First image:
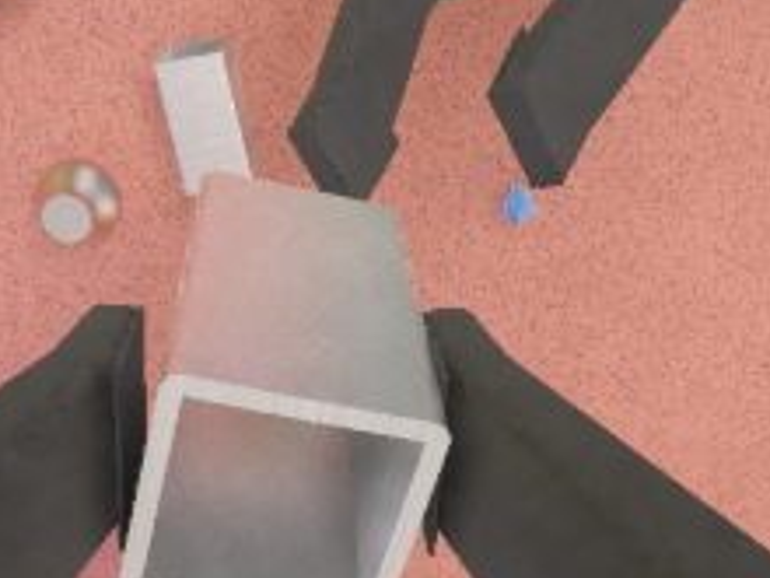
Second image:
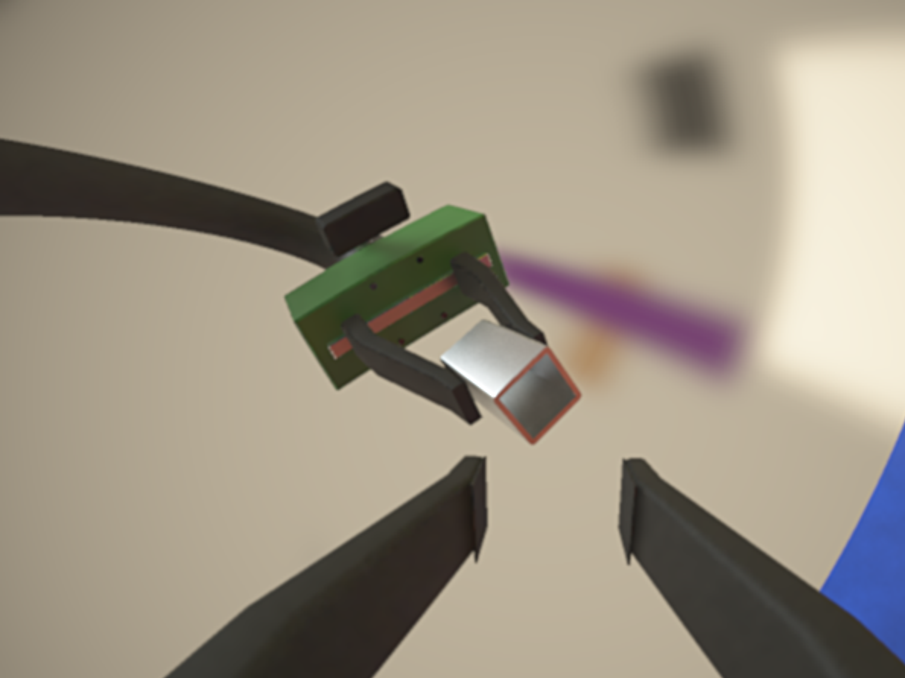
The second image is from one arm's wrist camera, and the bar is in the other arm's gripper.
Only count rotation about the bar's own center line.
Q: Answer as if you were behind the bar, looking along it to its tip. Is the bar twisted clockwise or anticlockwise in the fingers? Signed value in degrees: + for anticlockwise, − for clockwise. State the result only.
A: -12
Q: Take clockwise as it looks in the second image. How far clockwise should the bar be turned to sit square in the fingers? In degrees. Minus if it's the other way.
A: 12
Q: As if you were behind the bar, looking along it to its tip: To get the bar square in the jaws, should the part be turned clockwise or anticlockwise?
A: anticlockwise
